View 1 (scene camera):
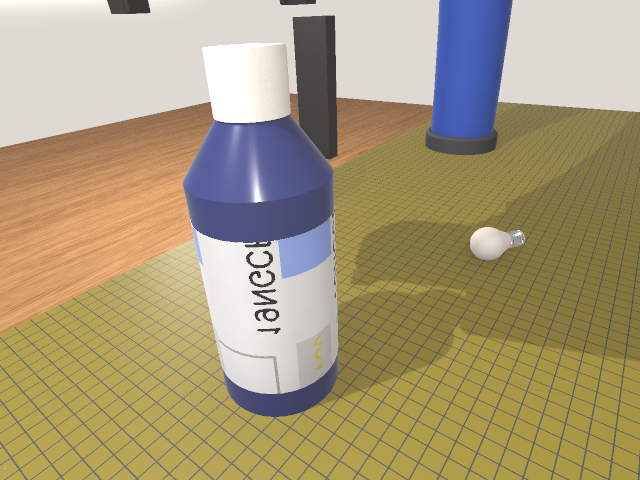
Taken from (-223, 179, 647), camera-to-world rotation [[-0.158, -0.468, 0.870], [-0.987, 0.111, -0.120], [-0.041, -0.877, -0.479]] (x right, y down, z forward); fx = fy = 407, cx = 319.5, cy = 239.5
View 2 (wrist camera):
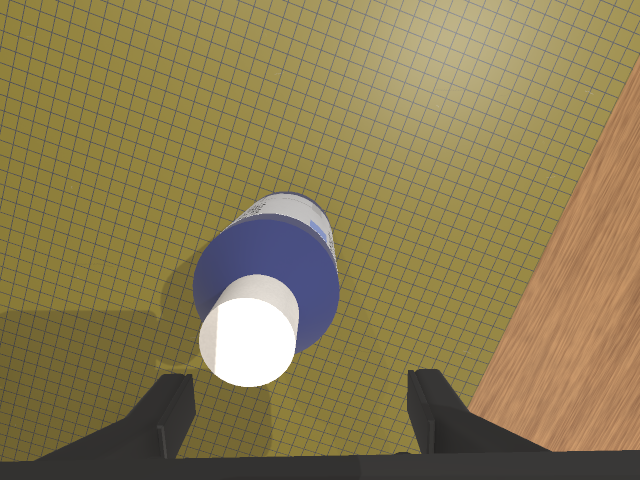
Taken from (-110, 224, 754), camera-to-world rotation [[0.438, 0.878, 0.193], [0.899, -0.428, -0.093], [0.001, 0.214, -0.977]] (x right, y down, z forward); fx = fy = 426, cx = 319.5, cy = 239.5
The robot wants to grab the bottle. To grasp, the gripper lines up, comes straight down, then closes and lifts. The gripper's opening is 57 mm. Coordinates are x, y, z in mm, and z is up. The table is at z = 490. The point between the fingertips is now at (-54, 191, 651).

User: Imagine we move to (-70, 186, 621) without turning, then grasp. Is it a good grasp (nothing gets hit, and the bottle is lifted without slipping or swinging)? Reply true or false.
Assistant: true

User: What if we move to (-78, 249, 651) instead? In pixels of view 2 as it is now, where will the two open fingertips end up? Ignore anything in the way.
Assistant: (350, 221) and (584, 216)

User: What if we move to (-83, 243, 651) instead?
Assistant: (321, 214) and (555, 210)

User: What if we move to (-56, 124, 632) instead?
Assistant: (31, 434) and (205, 431)
